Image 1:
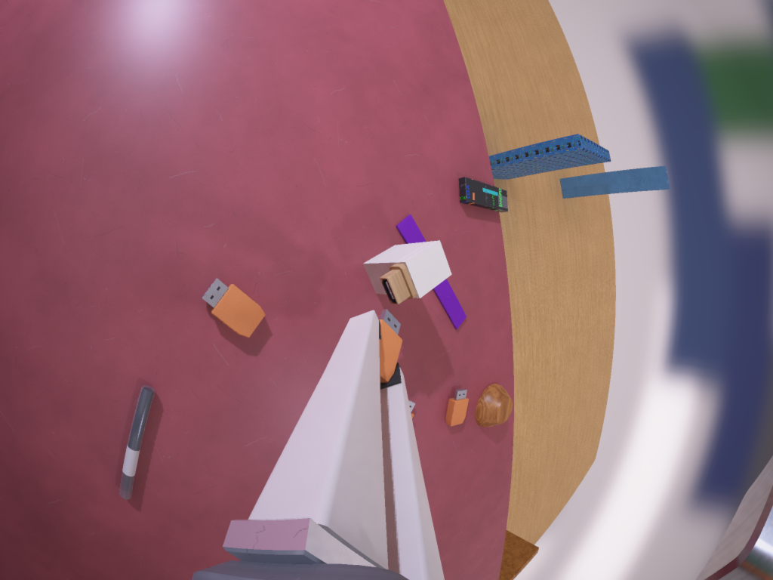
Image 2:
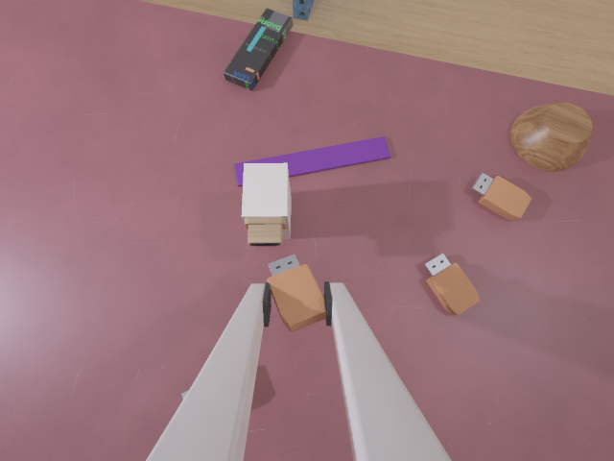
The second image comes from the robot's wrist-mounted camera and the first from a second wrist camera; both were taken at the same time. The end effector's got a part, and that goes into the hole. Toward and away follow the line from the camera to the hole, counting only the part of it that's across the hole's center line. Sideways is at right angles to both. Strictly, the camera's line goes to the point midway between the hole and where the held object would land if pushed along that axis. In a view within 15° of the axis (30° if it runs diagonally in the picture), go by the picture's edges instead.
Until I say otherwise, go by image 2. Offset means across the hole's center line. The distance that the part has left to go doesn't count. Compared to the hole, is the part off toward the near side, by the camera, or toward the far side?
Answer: Toward the near side, 10.2 mm.
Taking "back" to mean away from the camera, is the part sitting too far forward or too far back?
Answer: too far forward
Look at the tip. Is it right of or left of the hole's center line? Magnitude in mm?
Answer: Right, 8.5 mm
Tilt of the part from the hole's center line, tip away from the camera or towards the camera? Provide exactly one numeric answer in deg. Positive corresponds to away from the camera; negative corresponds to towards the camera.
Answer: 27.4
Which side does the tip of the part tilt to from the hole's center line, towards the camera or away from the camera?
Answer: Away
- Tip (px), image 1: [390, 317]
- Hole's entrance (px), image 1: [388, 291]
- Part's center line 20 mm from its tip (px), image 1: [381, 348]
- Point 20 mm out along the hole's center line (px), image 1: [362, 309]
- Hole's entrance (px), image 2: [265, 244]
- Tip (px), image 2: [281, 261]
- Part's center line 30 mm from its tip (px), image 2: [304, 312]
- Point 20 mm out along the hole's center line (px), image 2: [264, 282]
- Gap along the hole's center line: 10.8 mm
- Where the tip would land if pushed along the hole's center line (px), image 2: [281, 240]
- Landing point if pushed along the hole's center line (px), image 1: [404, 306]
